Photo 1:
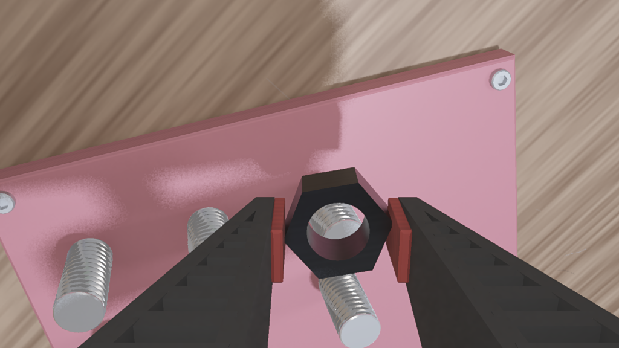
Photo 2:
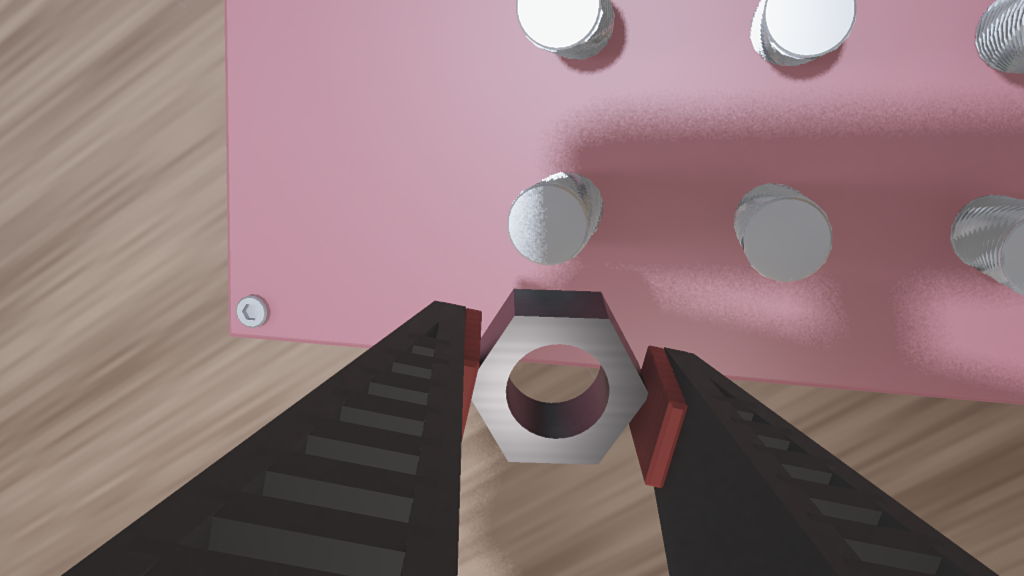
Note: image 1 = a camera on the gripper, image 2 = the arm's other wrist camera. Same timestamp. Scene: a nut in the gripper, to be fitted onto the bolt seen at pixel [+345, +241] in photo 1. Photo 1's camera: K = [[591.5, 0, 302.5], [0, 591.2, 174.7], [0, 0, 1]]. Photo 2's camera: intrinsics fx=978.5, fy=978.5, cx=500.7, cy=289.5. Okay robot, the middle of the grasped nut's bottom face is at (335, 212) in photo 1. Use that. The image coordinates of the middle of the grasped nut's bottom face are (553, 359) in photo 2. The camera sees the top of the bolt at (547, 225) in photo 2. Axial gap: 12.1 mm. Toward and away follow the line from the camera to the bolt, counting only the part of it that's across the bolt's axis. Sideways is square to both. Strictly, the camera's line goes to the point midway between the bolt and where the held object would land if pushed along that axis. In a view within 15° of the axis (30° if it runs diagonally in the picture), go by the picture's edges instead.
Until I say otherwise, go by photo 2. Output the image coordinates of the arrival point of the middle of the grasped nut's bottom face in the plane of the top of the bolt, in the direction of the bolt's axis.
(564, 338)
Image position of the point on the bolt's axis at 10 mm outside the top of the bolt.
(536, 233)
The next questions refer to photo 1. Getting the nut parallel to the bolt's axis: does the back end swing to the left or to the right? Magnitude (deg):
8° right
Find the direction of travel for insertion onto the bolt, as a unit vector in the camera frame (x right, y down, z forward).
[-0.21, -0.41, 0.89]
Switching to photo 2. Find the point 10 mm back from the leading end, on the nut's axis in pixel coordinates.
(557, 391)
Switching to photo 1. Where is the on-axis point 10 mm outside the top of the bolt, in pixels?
(356, 263)
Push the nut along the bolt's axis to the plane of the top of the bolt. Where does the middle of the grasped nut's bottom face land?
(322, 188)
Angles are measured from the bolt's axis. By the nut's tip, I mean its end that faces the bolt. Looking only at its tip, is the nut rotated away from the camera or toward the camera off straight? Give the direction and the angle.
Away from the camera, 11°
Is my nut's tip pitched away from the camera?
Yes.
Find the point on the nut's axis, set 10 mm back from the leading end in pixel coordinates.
(338, 231)
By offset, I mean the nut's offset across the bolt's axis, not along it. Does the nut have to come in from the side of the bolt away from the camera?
No
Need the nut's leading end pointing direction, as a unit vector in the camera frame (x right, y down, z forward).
[0.00, -0.32, 0.95]
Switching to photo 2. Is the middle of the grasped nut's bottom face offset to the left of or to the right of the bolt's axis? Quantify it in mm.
2.6 mm right
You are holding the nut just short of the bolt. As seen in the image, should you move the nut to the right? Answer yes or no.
No
